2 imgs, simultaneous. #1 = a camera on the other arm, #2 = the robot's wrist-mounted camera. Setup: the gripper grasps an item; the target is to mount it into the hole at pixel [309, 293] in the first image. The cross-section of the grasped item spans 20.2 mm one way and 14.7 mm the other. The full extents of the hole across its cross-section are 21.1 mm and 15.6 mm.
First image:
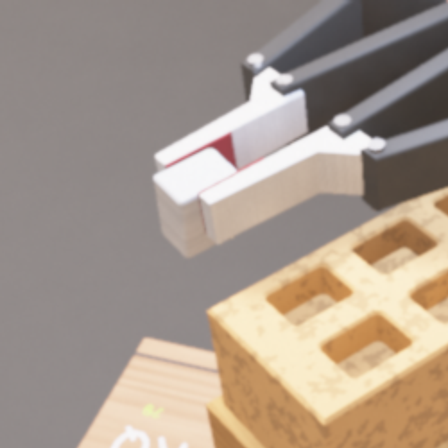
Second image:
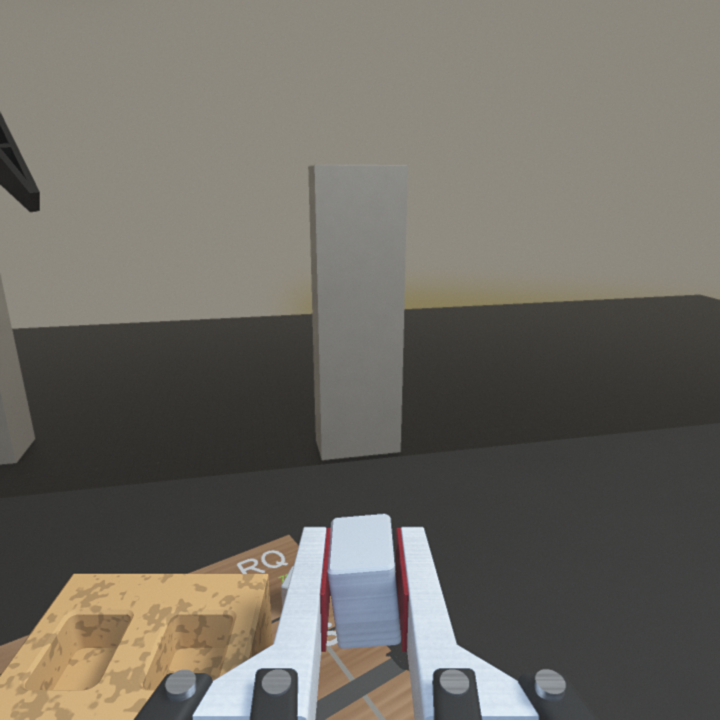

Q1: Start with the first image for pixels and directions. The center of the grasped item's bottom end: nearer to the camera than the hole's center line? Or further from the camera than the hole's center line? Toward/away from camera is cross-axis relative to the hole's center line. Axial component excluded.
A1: Further
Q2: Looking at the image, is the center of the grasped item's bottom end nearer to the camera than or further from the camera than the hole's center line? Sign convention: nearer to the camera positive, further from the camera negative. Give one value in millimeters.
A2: -31.3
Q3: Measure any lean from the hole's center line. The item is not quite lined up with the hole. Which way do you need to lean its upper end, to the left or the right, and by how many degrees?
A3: To the left, 3°
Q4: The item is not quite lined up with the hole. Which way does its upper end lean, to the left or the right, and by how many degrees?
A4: To the right, 3°
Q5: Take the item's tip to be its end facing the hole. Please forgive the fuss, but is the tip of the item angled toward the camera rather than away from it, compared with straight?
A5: No
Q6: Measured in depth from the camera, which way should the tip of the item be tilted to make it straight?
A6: Toward the camera
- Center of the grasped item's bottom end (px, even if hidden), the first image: (202, 231)
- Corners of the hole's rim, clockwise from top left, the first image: (262, 295), (322, 262), (356, 291), (295, 326)
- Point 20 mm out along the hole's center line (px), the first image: (304, 237)
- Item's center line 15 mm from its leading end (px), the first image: (198, 193)
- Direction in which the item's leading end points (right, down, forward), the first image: [0.02, 0.58, 0.82]
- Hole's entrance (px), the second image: (190, 646)
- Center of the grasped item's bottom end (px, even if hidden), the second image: (369, 615)
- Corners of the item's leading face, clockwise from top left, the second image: (343, 589), (393, 585), (398, 644), (340, 648)
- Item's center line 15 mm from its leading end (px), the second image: (363, 564)
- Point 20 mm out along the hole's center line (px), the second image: (181, 575)
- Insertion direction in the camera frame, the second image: [0.00, 0.95, 0.32]
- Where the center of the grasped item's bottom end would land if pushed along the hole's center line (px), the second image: (369, 617)
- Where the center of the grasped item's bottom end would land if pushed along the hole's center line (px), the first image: (202, 233)
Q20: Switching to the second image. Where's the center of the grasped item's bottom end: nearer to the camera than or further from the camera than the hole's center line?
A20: Further
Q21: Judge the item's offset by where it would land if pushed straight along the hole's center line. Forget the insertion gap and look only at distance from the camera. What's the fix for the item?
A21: Move it toward the camera.
